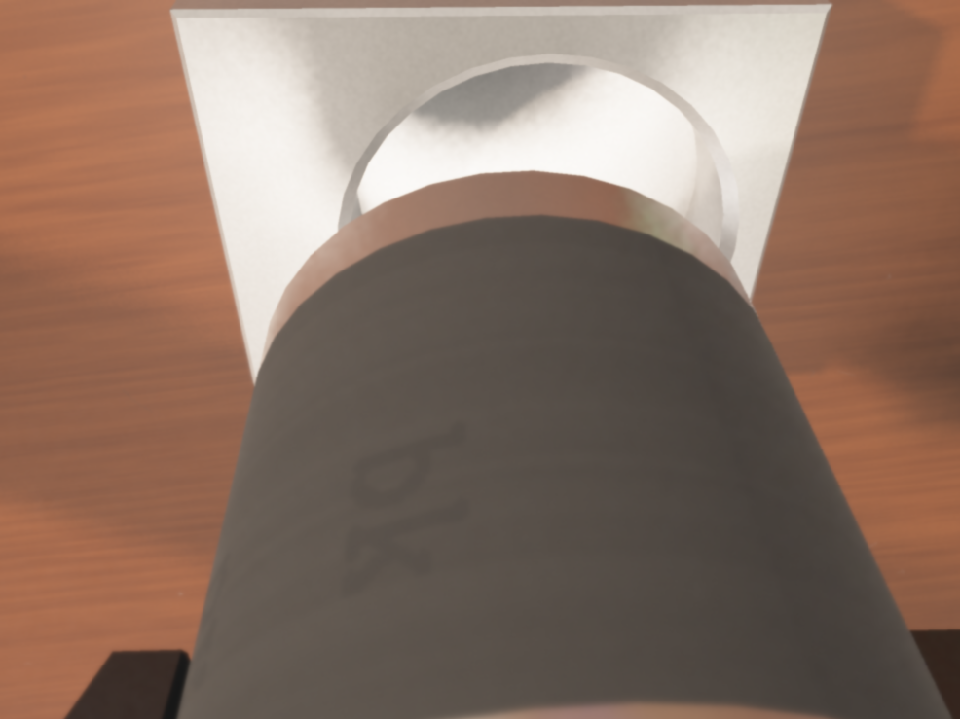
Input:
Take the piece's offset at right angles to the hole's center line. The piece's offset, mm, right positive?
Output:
-6 mm
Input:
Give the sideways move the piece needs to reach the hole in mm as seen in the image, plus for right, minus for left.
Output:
+6 mm
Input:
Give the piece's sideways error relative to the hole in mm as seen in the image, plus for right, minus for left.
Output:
-6 mm
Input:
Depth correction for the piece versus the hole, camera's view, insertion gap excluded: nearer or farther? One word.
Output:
farther
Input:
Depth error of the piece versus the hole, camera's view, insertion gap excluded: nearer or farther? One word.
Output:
nearer
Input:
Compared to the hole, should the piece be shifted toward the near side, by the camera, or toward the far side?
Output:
Toward the far side, 14 mm.
